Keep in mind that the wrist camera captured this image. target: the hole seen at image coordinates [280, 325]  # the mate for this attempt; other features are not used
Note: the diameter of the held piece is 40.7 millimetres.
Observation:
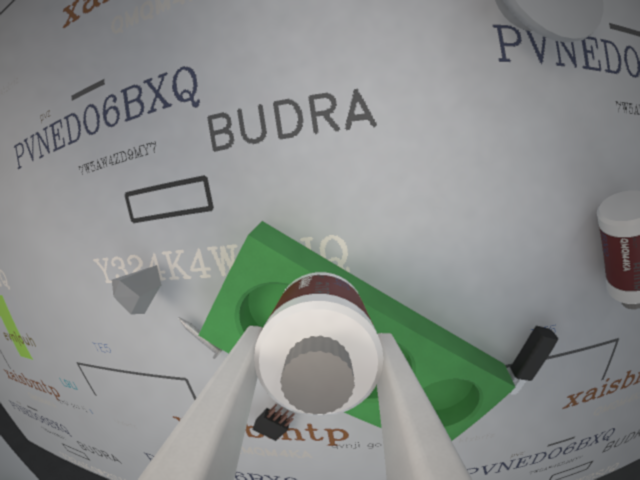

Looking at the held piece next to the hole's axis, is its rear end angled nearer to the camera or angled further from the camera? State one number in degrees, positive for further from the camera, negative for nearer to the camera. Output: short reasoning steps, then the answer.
If it were straight, the held piece would be seen about 33° from end-on
It's seen about 16° from end-on
Its rear end leans 33 - 16 = 17° nearer to the camera, so its leading end points further from the camera
Answer: -17
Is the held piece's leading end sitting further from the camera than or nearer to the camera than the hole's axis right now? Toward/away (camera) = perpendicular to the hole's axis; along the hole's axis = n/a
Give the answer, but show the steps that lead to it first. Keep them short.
Leading end at [320, 314], hole at [280, 325]
Gap along the axis ≈ 9.2 mm
Pushed straight in, it lands at [322, 304]
Its miss has a component of 32.6 px nearer to the camera
Scale that way ≈ 1.62 px/mm
Offset = 32.6 / 1.62 = 20.1 mm
Answer: Nearer
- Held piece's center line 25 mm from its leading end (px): [319, 331]
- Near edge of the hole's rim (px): [290, 288]
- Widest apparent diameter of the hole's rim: 89 px
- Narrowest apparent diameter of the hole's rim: 70 px
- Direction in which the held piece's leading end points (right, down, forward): [0.03, -0.07, 1.00]
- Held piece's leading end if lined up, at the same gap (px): [276, 335]
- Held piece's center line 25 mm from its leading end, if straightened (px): [313, 346]
